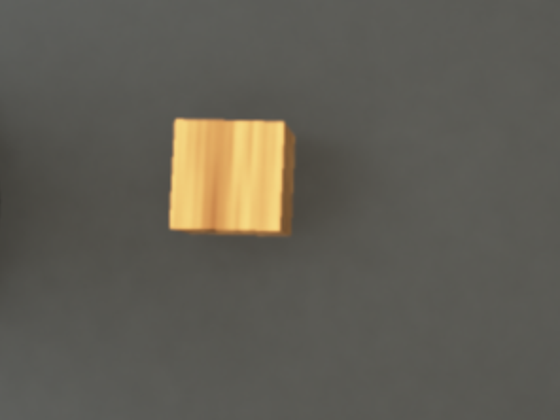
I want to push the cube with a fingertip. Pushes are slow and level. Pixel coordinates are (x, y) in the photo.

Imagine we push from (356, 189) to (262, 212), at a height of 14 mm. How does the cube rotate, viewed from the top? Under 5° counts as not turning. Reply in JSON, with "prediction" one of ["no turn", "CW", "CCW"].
{"prediction": "CW"}
